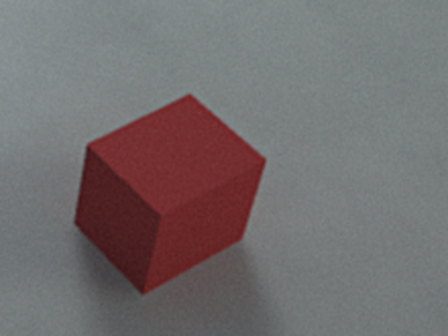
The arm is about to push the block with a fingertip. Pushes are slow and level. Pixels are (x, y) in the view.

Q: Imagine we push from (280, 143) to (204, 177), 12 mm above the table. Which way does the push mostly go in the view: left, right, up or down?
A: left

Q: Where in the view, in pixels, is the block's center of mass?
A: (166, 192)

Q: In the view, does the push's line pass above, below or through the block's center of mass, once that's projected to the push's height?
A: Through it

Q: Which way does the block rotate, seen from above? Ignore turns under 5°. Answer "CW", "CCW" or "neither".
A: neither
